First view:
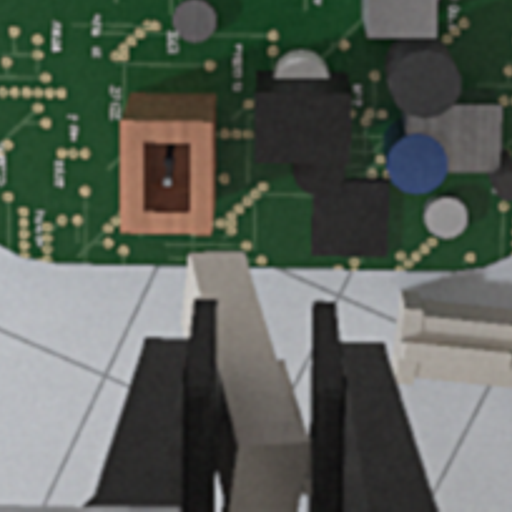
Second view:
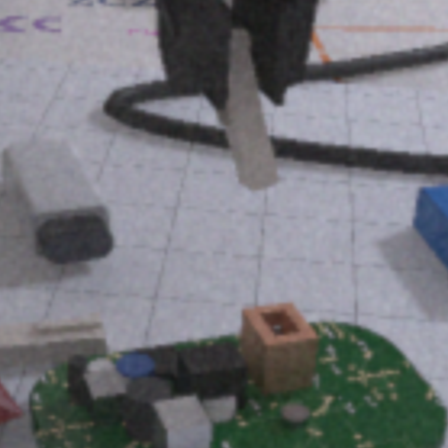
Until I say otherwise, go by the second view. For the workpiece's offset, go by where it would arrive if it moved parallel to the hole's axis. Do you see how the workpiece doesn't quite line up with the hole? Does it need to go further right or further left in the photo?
It needs to go further right.
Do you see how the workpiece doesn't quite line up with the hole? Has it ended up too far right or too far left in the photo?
It's ended up too far left.
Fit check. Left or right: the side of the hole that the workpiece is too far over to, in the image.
Left
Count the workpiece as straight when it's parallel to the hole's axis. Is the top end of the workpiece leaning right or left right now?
Left
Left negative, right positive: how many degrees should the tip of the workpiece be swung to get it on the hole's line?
-18°
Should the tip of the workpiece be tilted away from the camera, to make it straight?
Yes
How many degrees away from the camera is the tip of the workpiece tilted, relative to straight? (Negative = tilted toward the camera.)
-10°
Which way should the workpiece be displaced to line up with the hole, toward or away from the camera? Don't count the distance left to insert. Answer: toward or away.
away
